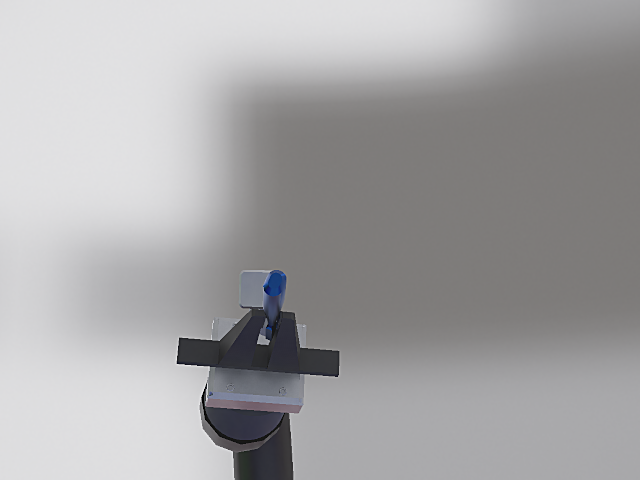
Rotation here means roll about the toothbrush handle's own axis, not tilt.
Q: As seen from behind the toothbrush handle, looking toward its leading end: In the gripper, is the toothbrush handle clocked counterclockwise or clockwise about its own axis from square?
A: Counterclockwise

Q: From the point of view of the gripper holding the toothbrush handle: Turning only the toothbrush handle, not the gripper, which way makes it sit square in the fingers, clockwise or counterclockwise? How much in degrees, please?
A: Clockwise, 20°

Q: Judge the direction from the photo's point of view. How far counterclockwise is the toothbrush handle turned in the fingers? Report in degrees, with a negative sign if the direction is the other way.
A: -20
